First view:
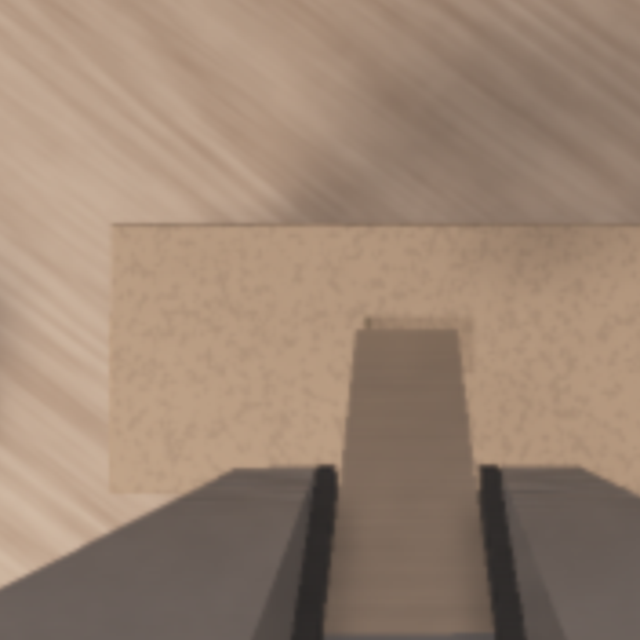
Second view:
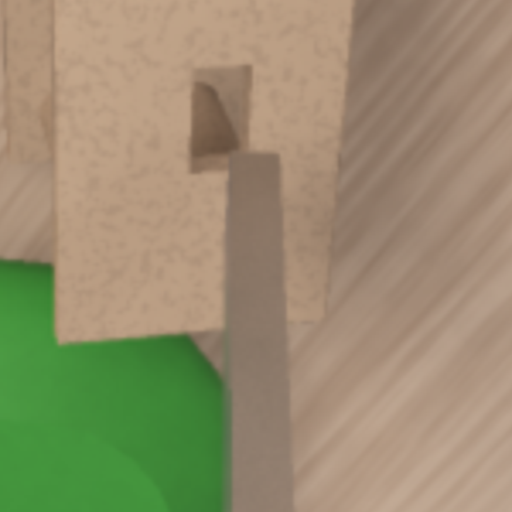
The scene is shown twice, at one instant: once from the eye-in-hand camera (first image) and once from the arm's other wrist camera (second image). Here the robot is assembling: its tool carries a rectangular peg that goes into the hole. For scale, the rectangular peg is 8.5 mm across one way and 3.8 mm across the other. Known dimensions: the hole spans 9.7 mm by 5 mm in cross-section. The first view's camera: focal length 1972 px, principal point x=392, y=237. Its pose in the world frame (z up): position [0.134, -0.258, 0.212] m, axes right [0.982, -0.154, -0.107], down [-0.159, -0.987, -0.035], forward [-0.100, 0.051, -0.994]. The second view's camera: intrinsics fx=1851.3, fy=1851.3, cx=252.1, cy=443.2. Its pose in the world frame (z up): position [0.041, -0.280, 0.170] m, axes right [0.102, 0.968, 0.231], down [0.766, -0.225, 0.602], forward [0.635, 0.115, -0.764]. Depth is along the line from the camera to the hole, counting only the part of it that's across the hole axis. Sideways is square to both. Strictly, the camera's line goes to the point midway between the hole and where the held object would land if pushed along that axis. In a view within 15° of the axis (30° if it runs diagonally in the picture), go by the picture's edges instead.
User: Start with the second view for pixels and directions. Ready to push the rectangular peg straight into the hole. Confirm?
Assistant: Not yet. Swing the rectangular peg's rear end 14° to the right, pivoting on its tip. Then push it straight in.
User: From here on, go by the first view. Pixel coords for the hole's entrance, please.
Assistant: x=419, y=344
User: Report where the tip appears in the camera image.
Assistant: x=406, y=351
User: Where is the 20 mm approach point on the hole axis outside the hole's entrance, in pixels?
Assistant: x=396, y=349
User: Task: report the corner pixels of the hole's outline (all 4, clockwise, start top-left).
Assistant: x=366, y=316, x=473, y=316, x=473, y=373, x=365, y=372
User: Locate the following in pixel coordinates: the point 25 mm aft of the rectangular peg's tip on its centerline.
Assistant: x=407, y=435
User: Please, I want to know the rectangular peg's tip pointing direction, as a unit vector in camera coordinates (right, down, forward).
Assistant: [0.01, -0.18, 0.98]
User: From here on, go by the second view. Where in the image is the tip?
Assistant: x=251, y=197
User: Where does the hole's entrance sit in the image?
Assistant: x=220, y=120
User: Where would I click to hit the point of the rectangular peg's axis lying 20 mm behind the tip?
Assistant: x=254, y=366
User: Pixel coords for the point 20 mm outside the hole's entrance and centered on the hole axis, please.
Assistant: x=279, y=246
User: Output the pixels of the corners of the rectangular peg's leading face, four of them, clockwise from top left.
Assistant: x=229, y=150, x=280, y=153, x=272, y=242, x=223, y=240
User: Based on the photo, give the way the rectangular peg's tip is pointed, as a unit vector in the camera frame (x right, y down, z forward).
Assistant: [-0.01, -0.69, 0.73]
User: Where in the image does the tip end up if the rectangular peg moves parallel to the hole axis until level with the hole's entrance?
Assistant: x=216, y=121
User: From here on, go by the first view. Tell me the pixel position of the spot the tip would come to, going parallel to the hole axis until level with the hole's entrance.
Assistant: x=420, y=348
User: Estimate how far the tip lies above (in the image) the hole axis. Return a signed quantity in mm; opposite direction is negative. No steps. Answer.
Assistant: -0.3
